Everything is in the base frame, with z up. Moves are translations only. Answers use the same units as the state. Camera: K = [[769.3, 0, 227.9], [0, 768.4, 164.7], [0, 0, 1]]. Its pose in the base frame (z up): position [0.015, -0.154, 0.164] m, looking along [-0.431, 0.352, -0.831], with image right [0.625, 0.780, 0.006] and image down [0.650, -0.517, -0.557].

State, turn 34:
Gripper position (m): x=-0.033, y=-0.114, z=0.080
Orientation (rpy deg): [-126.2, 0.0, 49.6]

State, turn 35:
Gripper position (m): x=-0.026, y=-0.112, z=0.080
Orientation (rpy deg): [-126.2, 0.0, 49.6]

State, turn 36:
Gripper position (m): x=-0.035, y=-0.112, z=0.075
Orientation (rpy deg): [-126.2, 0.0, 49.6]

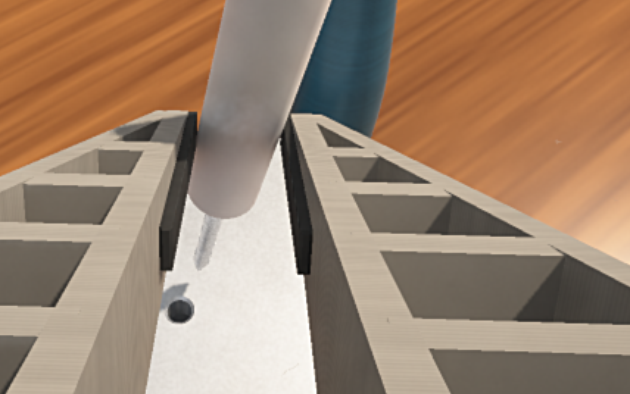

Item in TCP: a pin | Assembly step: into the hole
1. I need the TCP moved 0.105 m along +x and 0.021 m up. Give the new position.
x=0.070, y=-0.112, z=0.096
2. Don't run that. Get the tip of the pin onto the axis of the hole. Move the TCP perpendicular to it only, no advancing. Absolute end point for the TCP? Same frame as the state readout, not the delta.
x=-0.032, y=-0.119, z=0.075
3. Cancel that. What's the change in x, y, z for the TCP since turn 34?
x=-0.002, y=0.002, z=-0.005
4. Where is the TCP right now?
x=-0.035, y=-0.112, z=0.075
